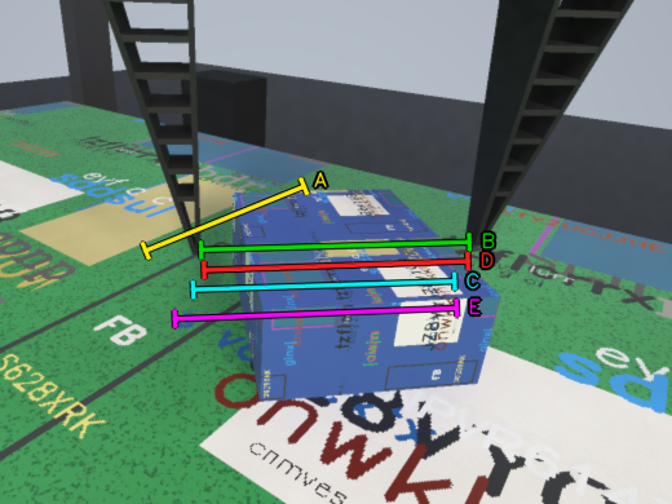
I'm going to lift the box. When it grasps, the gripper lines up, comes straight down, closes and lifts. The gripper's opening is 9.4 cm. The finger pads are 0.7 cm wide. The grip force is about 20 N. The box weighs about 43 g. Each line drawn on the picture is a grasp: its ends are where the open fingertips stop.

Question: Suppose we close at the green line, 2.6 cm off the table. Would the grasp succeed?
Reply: Yes
